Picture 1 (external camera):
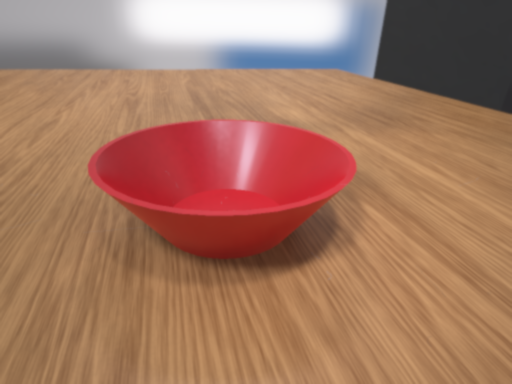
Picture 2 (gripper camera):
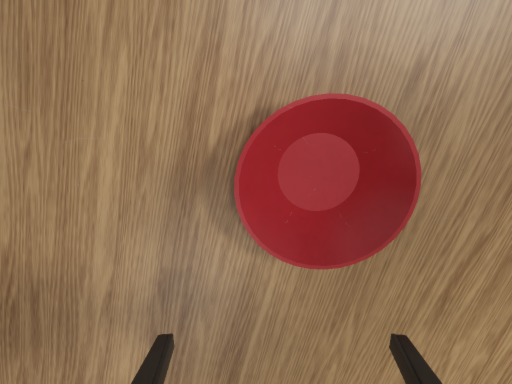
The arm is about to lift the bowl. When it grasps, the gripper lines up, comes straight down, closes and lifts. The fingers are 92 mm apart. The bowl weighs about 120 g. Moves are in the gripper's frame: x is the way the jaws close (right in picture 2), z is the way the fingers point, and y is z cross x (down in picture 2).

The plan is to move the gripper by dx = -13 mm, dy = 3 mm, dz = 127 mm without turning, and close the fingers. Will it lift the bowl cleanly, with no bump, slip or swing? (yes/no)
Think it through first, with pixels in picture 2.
Open fingertips: [194, 221] and [314, 220]
Their height above the table: 49 mm
Way in: clear.
Between the pads: nothing. They close 5 mm short of it.
Answer: no
